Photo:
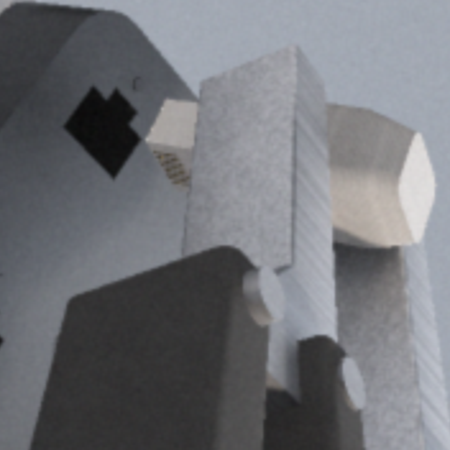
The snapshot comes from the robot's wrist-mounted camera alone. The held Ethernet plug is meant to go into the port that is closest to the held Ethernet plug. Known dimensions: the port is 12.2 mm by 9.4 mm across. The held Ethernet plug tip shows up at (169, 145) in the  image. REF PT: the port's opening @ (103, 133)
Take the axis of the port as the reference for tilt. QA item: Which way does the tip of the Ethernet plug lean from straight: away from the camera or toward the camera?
The tip leans 18° toward the camera.
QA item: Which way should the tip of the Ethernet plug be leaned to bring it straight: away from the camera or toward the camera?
The tip should be leaned 18° away from the camera.
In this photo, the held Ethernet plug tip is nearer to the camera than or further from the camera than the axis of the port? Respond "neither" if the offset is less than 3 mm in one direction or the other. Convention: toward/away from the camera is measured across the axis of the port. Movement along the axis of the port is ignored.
neither
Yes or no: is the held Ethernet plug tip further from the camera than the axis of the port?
yes
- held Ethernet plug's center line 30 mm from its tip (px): (386, 182)
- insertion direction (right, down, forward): [-0.73, -0.07, 0.68]
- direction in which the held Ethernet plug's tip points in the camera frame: [-0.90, -0.10, 0.42]
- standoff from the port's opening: 12 mm
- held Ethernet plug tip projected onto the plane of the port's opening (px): (110, 132)
